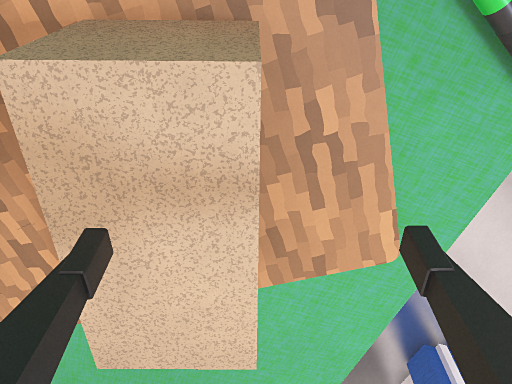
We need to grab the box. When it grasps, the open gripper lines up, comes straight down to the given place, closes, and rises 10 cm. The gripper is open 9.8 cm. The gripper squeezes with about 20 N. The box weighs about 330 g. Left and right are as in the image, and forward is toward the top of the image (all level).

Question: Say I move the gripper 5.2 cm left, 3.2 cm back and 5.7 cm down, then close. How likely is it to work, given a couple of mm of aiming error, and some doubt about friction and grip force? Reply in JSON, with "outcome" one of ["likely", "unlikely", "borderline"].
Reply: {"outcome": "unlikely"}

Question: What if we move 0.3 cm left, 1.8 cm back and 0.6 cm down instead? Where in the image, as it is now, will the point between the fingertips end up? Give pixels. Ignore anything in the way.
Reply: (249, 267)

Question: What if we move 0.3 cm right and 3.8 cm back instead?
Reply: (262, 316)

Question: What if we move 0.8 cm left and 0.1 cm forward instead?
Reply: (232, 238)
